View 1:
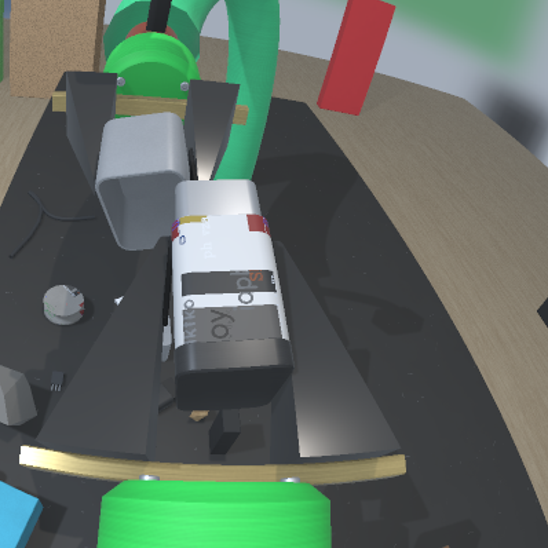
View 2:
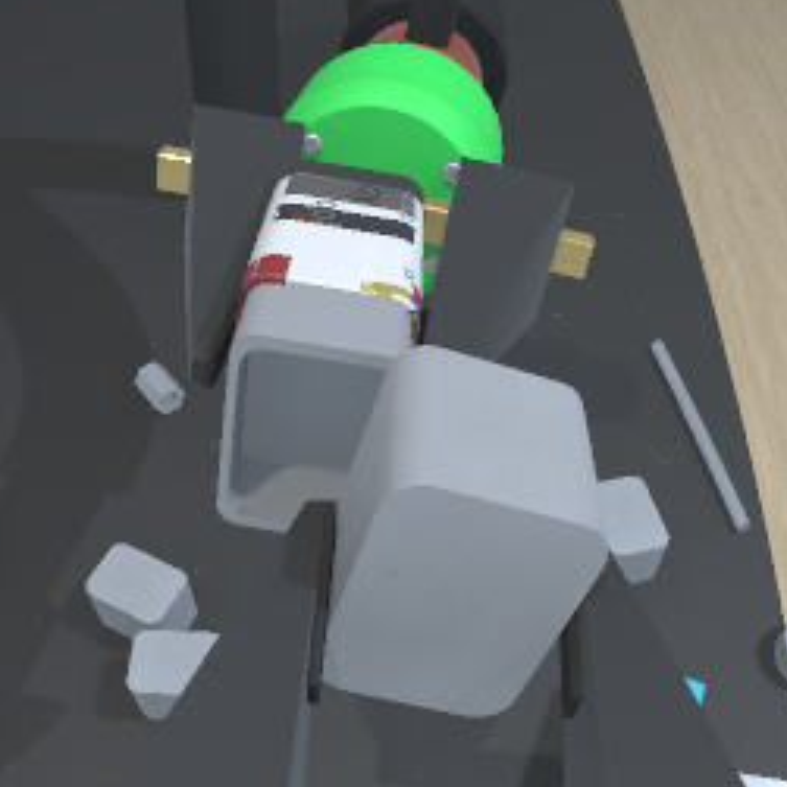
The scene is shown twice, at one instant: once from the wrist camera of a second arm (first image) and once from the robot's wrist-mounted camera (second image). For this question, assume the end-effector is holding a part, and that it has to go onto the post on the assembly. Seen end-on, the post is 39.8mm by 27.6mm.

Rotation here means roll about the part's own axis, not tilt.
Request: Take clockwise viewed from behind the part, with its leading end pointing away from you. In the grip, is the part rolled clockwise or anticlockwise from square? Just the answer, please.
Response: clockwise
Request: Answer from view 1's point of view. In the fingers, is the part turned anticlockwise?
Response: yes
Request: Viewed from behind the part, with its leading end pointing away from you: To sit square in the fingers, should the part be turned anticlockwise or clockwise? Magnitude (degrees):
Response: anticlockwise, 14 deg
